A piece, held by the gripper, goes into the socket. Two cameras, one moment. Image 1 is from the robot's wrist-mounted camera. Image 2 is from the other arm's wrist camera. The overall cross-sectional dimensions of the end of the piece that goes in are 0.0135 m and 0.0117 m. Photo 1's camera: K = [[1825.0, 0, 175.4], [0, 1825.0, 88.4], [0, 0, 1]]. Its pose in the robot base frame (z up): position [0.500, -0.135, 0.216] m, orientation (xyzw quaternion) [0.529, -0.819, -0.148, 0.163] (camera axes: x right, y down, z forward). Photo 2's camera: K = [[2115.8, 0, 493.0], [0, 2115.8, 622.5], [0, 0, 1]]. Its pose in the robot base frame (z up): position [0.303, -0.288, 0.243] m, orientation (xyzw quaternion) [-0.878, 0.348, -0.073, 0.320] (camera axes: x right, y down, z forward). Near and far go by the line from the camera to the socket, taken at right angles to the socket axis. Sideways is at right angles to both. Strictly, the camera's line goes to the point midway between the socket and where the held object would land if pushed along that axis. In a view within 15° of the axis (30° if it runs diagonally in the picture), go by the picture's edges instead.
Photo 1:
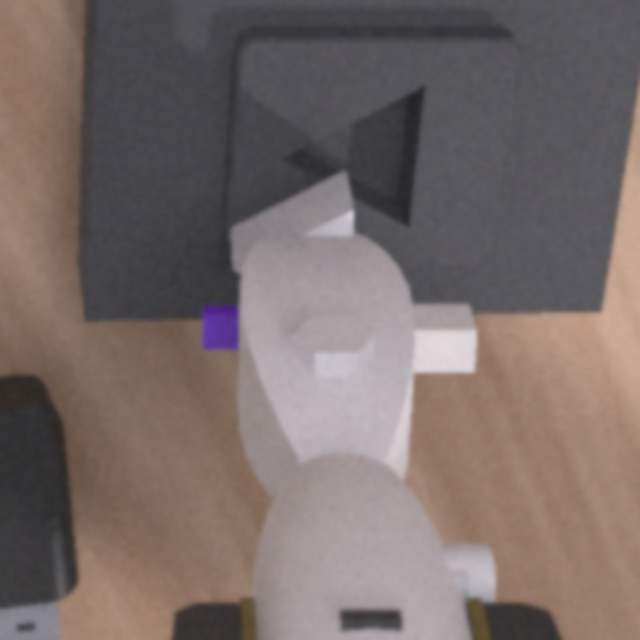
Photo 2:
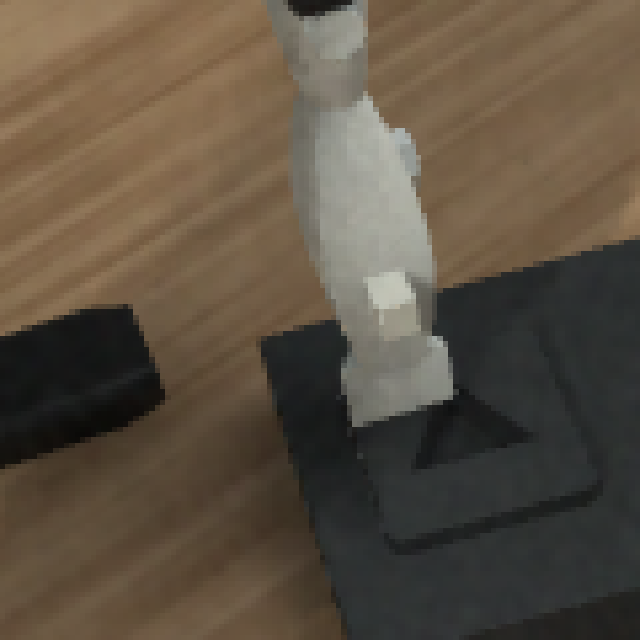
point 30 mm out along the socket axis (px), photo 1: [442, 310]
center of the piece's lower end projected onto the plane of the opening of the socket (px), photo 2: [398, 406]
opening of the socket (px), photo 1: [372, 158]
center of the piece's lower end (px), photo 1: [305, 226]
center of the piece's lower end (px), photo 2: [396, 395]
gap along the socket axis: 1.9 mm
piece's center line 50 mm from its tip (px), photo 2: [324, 43]
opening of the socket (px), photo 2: [464, 428]

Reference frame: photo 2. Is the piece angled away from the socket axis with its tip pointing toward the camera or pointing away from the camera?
toward

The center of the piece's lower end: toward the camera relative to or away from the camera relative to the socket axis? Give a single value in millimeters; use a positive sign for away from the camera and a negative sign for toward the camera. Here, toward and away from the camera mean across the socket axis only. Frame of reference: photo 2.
+5.8
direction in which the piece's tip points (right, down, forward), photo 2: [0.12, 0.69, 0.71]

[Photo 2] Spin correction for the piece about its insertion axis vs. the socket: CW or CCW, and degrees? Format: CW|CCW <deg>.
CW 3

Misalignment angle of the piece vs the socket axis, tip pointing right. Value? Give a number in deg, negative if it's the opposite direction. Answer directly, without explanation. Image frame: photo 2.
+1
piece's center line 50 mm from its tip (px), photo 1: [347, 531]
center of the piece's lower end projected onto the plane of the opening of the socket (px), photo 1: [302, 217]

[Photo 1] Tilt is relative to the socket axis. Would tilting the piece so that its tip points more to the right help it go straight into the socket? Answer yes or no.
no

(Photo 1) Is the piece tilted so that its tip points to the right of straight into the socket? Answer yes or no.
yes
